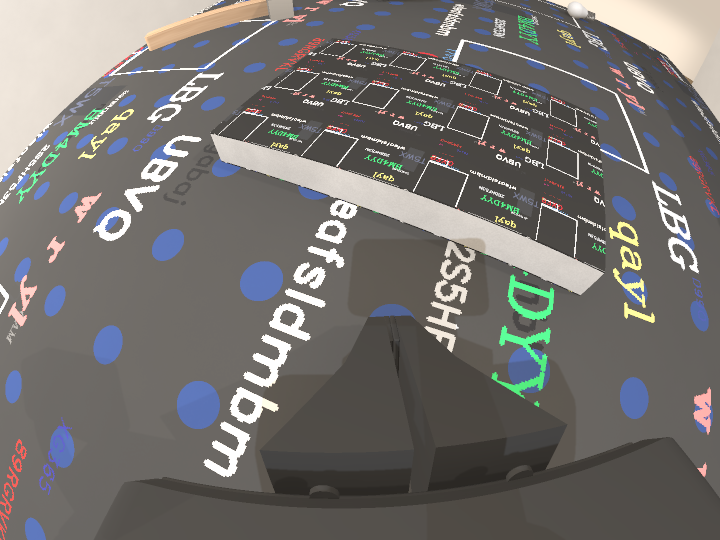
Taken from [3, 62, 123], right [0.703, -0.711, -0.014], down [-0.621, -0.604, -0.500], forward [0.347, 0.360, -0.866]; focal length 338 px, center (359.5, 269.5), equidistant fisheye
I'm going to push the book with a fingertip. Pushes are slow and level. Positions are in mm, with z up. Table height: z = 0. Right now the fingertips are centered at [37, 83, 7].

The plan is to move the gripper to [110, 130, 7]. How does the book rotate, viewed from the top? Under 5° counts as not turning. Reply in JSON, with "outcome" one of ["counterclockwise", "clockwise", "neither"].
{"outcome": "neither"}
